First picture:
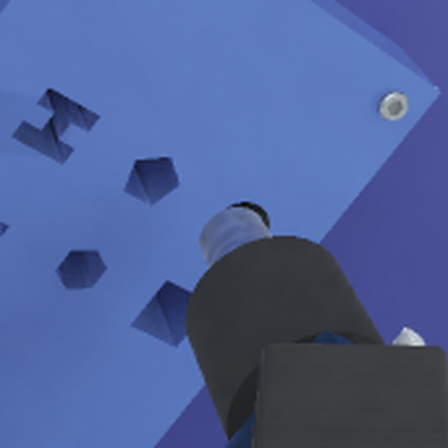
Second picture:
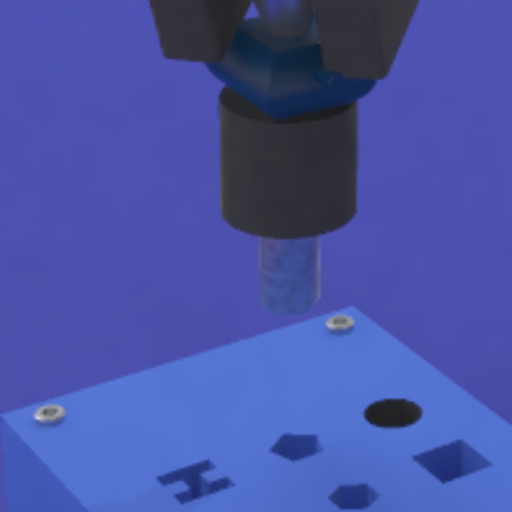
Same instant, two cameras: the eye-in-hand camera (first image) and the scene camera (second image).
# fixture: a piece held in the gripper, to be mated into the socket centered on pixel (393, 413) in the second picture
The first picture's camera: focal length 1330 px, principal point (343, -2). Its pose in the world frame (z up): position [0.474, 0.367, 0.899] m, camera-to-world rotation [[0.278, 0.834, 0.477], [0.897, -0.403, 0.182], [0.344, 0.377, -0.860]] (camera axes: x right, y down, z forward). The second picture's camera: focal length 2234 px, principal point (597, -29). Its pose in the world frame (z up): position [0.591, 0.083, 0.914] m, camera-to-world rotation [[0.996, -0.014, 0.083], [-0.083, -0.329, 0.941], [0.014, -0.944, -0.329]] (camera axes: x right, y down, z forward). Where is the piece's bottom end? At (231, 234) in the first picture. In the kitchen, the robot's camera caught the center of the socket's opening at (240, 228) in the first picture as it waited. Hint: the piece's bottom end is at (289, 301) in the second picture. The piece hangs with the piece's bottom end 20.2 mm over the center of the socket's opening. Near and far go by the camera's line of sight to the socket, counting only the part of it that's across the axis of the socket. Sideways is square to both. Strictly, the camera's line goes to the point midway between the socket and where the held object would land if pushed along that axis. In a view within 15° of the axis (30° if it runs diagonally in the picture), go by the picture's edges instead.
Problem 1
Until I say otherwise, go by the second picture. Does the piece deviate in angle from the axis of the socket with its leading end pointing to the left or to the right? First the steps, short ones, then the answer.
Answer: Leading end at (289, 301)
30 mm back along its center line: (288, 110)
If it were straight, that would be at (282, 109)
The difference has a component of 6.5 px to the right
At about 7.26 px/mm, that's 6.5 / 7.26 = 0.9 mm
Its rear end leans asin(0.9 / 30) = 2° that way, so its leading end points to the left
Answer: left
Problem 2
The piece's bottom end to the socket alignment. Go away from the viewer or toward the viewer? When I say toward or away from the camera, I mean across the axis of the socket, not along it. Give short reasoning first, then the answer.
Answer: The second picture: leading end at (289, 301), socket at (393, 413)
The first picture: leading end at (231, 234), socket at (240, 228)
Let g be the gap along the axis, d the offset away from the second picture's camera, and s the offset to the right in the second picture
s ≈ -14.6 mm
In the second picture it looks 16.4 mm out along the axis: 0.86 g + 0.51 d + 0.01 s = 16.4
In the first picture it looks -1.3 mm across the axis (right is positive): 1.0 d - 0.03 s = -1.3
Solving: g = 20.3 mm, d = -1.7 mm
Answer: away
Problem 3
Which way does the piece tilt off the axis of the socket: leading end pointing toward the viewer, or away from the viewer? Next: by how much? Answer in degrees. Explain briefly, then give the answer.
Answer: If it were straight, the piece would be seen about 63° from end-on
It's seen about 62° from end-on
Its rear end leans 63 - 62 = 1° toward the viewer, so its leading end points away from the viewer
Answer: away, 1 degree
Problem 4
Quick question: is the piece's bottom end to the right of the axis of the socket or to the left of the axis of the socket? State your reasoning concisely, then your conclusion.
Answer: Leading end at (289, 301), socket at (393, 413)
Gap along the axis ≈ 20.2 mm
Pushed straight in, it lands at (293, 424)
Its miss has a component of 99.9 px to the left
Scale that way ≈ 6.84 px/mm
Offset = 99.9 / 6.84 = 14.6 mm
Answer: left
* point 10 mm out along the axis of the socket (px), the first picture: (260, 267)
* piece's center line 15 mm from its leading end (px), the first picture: (267, 307)
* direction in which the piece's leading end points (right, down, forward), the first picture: [-0.34, -0.41, 0.85]
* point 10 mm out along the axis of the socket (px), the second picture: (392, 353)
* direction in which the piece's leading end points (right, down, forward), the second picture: [-0.04, 0.94, 0.34]
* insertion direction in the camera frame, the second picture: [-0.01, 0.94, 0.33]
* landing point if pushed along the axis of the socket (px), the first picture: (191, 156)
